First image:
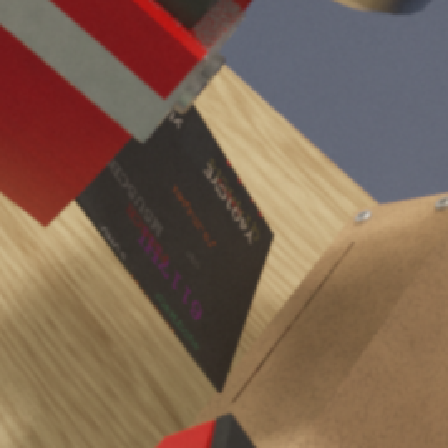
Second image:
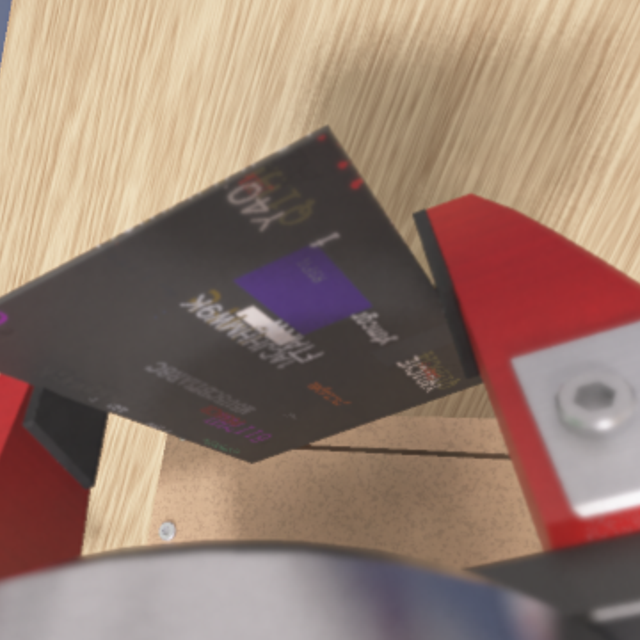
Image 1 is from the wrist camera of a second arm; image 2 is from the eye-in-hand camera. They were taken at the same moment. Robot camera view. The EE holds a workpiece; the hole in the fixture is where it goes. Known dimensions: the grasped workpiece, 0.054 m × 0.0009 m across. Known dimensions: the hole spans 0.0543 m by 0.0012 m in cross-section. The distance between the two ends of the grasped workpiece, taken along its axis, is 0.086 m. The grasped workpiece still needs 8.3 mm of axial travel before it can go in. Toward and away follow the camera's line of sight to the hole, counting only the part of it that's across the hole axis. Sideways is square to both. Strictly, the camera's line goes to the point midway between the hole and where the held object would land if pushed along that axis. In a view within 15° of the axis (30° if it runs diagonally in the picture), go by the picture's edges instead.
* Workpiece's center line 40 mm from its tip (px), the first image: (143, 151)
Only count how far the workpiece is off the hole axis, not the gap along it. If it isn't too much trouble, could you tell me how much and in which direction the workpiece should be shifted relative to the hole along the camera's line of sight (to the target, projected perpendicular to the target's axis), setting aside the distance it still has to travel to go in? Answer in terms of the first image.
1.2 mm away from the camera
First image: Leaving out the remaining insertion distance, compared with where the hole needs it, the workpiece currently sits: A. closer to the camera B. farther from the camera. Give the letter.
A
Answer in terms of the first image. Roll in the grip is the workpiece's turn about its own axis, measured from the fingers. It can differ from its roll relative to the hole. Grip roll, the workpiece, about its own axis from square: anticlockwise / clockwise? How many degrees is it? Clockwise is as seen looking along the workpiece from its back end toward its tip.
Anticlockwise, 1 degree
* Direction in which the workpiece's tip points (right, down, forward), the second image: [0.47, 0.30, 0.83]
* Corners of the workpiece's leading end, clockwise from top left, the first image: (271, 240), (274, 239), (224, 388), (220, 389)
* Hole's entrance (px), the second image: (405, 452)
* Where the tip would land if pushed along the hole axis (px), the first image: (269, 337)
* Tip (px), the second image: (365, 422)
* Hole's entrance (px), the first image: (296, 317)
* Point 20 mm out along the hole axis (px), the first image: (249, 243)
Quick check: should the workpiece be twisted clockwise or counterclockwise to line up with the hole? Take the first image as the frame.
clockwise
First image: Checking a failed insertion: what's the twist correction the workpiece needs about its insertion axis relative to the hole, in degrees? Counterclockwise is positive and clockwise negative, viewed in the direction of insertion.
-20°
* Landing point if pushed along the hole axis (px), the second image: (375, 432)
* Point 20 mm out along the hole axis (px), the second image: (379, 427)
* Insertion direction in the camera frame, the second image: [0.43, 0.35, 0.83]
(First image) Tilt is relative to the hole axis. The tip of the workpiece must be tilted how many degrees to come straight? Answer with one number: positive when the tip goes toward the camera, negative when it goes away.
+4°
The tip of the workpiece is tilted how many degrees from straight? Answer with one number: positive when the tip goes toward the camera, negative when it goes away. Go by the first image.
-4°
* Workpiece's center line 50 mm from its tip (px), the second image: (253, 350)
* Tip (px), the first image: (249, 308)
